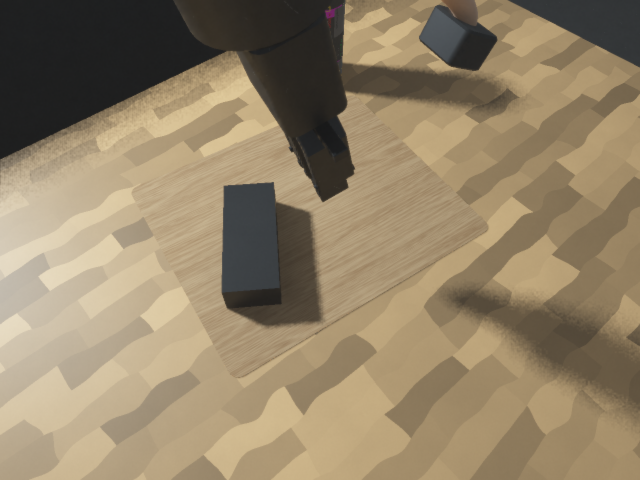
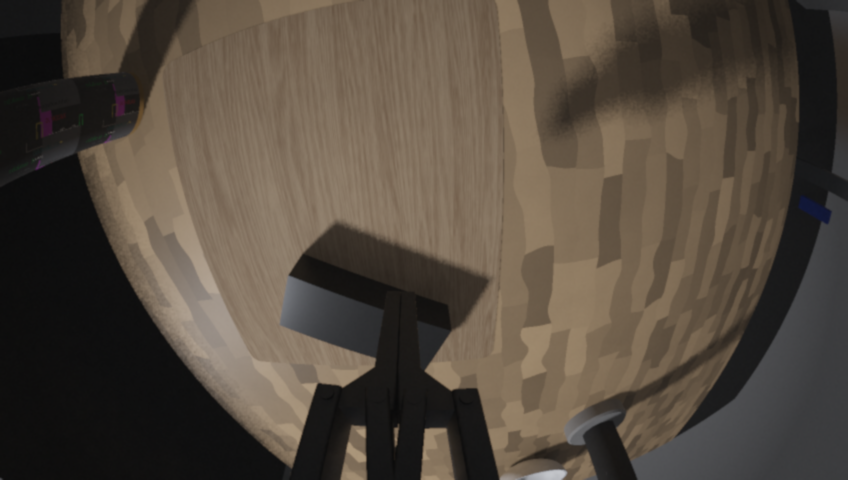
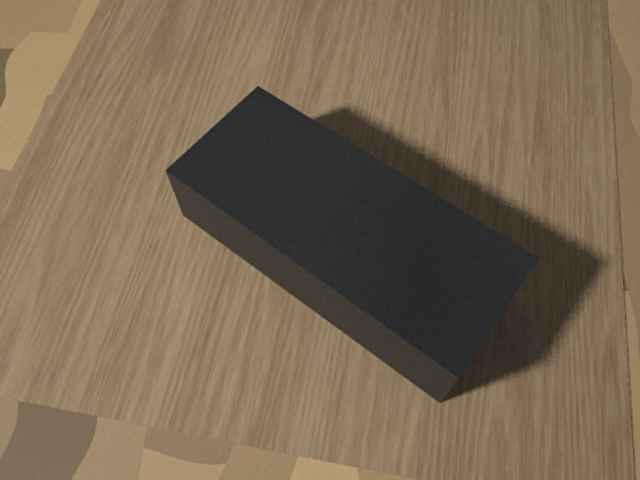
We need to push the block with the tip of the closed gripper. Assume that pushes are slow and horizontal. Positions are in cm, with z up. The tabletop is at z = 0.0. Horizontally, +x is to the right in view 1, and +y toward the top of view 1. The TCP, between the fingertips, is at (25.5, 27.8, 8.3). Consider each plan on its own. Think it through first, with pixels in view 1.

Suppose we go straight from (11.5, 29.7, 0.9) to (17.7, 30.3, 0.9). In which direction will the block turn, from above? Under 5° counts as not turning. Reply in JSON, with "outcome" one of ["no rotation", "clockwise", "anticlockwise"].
Center of mass: (251, 242)
Path: (178, 225) to (245, 220)
Looking along the push, its line passes 2.8 cm left of the center of mass.
Pushing on the left turns it clockwise.
Answer: {"outcome": "clockwise"}

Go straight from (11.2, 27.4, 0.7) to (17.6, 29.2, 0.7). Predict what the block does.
Center of mass: (251, 242)
Path: (171, 248) to (244, 231)
Looking along the push, its line passes 1.8 cm left of the center of mass.
Pushing on the left turns it clockwise.
Answer: It slides, and turns clockwise by about 25° (seen from above).

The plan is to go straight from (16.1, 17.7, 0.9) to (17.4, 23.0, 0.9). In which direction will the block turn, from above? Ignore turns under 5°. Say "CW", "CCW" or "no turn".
Center of mass: (251, 242)
Path: (211, 350) to (235, 290)
The line of the push goes through the center of mass.
That leaves almost no lever to turn it.
Answer: no turn
